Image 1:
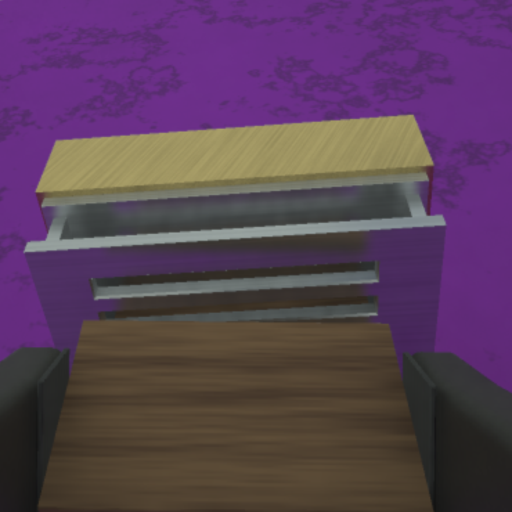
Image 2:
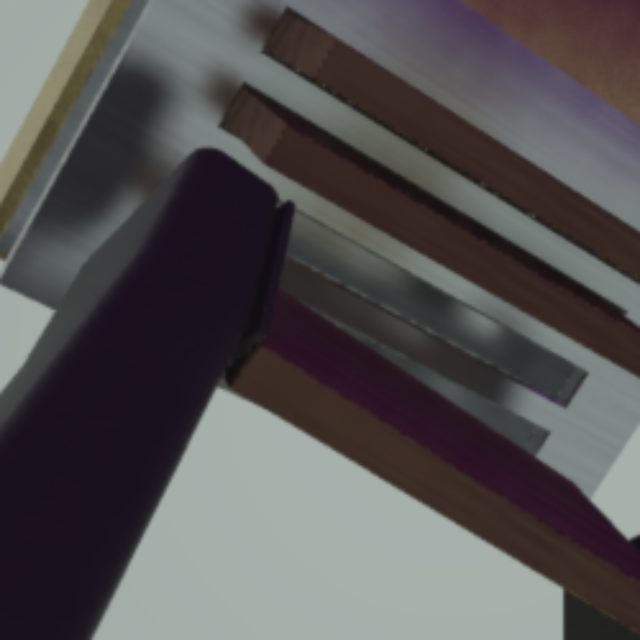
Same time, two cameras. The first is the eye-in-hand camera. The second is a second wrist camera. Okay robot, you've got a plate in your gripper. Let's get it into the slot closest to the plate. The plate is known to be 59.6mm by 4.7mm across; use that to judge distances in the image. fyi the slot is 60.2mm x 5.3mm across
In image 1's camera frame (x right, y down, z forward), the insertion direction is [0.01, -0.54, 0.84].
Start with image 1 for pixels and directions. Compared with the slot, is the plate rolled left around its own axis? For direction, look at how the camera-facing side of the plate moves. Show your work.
Across its leading end, its midline runs from (84, 327) to (387, 331)
Matched to the slot, that would run from (87, 337) to (388, 320)
So it's rolled about 6° right
Answer: no

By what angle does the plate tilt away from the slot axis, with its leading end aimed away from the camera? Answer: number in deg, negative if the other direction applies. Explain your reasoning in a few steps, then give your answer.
Leading end at (236, 329)
30 mm back along its center line: (235, 472)
If it were straight, that would be at (235, 472)
The difference has a component of 0.0 px away from the camera
At about 3.65 px/mm, that's 0.0 / 3.65 = 0.0 mm
Its tail end leans asin(0.0 / 30) = 0° that way
Answer: 0

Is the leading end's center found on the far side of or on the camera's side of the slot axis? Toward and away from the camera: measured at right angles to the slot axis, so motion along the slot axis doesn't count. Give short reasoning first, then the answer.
Image 1: leading end at (236, 329), slot at (233, 280)
Image 2: leading end at (388, 382), slot at (359, 358)
Let g be the gap along the axis, d the offset away from image 1's camera, and s the offset to the right in image 1
s ≈ 0.5 mm
In image 1 it looks 9.4 mm out along the axis: 0.7 g + 0.72 d = 9.4
In image 2 it looks 1.0 mm across the axis (right is positive): 0.95 d - 0.31 s = 1.0
Solving: g = 12.2 mm, d = 1.2 mm
Answer: far side

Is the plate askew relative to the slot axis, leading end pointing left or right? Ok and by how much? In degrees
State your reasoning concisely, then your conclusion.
Leading end at (236, 329)
30 mm back along its center line: (235, 472)
If it were straight, that would be at (235, 472)
The difference has a component of 0.0 px right
At about 6.21 px/mm, that's 0.0 / 6.21 = 0.0 mm
Its tail end leans asin(0.0 / 30) = 0° that way
Answer: 0 deg
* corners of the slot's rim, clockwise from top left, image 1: (90, 280), (377, 262), (377, 280), (95, 297)
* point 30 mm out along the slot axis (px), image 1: (232, 402)
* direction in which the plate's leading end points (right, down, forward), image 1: [0.01, -0.54, 0.84]
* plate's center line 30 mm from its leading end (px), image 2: (472, 488)
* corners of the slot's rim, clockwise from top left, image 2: (161, 232), (547, 433), (527, 465), (139, 270)
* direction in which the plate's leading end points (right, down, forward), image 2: [-0.32, -0.35, 0.88]
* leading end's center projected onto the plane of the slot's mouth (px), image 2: (362, 348)
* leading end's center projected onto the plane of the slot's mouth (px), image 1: (236, 284)

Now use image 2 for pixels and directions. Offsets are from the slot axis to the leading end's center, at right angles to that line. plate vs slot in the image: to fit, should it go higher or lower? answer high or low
low

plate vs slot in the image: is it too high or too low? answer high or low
high
